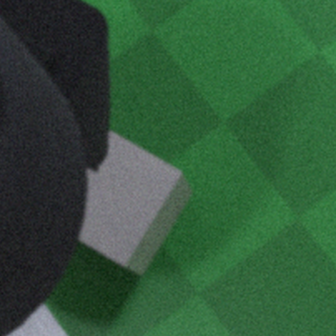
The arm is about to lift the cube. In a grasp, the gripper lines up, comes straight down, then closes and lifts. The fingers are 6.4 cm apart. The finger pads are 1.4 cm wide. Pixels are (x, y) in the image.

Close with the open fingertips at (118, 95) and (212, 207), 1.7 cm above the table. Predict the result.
It slips out of the fingers as they lift.
